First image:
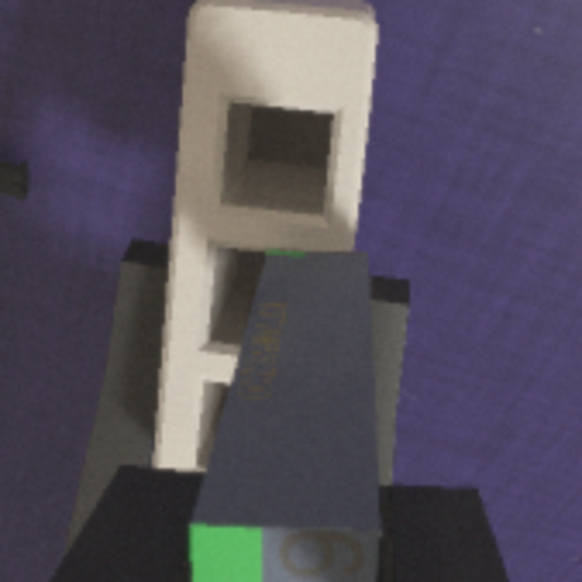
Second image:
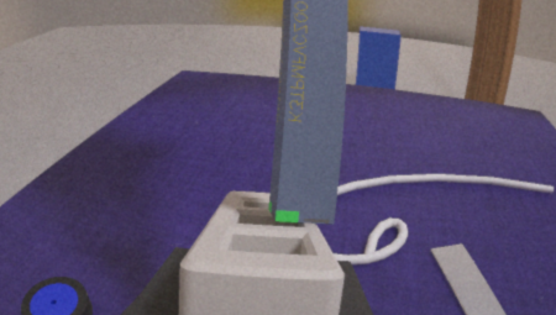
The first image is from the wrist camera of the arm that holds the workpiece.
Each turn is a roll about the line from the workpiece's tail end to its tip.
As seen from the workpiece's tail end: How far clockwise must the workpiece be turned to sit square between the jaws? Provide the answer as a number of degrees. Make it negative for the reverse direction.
3
